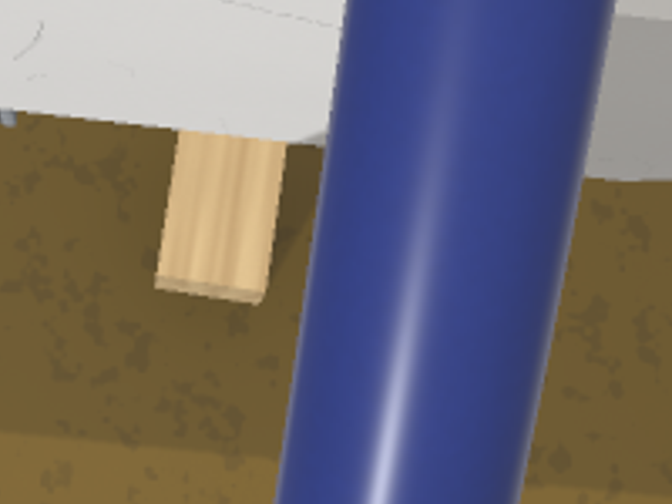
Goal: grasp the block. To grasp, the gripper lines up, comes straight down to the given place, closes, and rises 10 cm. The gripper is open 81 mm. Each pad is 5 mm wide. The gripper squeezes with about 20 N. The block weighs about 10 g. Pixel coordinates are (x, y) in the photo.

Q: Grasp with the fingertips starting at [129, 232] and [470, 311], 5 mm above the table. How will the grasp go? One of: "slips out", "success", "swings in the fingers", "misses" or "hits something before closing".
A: success
